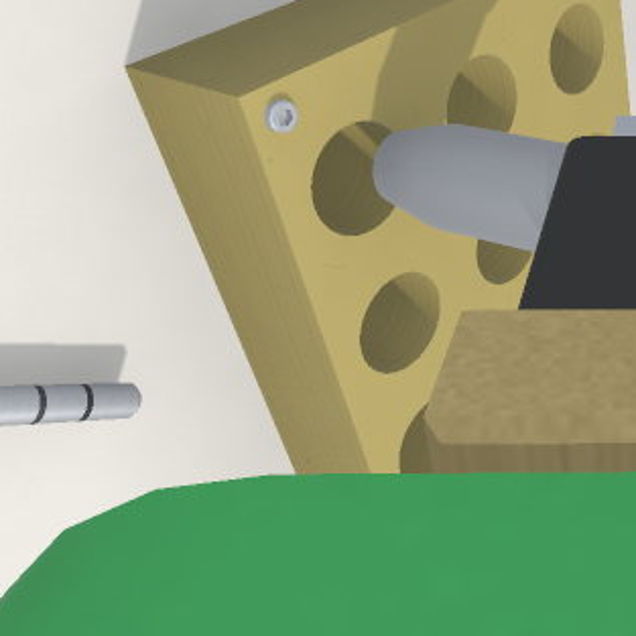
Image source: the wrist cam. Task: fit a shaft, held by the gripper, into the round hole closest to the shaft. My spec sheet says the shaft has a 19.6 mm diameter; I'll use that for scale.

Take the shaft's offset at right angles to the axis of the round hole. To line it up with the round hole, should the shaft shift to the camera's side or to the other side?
the camera's side

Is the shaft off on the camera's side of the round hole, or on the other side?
the other side

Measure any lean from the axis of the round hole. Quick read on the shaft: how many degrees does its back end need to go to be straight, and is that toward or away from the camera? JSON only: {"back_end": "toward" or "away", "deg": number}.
{"back_end": "toward", "deg": 5}

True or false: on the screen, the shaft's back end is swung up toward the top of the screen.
True

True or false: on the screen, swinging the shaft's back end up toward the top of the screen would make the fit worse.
True

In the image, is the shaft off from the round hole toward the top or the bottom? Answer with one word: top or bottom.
top

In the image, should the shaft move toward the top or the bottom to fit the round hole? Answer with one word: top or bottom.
bottom

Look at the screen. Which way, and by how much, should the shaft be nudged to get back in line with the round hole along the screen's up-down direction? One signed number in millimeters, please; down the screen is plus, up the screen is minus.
+4.2 mm
